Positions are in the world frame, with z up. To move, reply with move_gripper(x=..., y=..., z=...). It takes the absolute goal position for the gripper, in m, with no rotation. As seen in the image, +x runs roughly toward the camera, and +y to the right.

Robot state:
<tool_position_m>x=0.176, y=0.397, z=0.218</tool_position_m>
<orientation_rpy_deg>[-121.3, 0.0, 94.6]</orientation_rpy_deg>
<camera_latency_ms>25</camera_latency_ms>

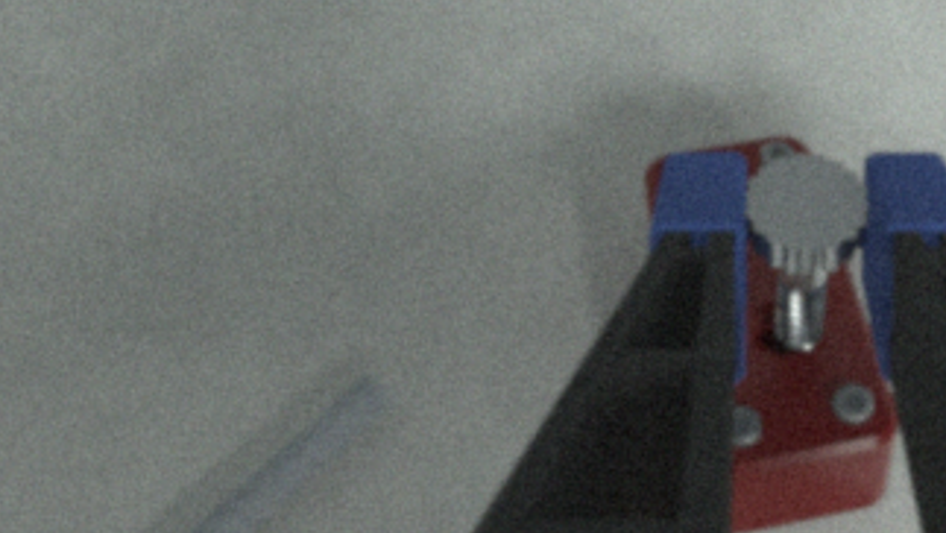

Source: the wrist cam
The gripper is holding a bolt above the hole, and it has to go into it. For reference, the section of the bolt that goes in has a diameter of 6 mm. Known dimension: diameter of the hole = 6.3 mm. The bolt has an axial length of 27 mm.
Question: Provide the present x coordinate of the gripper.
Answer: 0.176
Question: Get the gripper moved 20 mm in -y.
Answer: move_gripper(x=0.176, y=0.377, z=0.218)
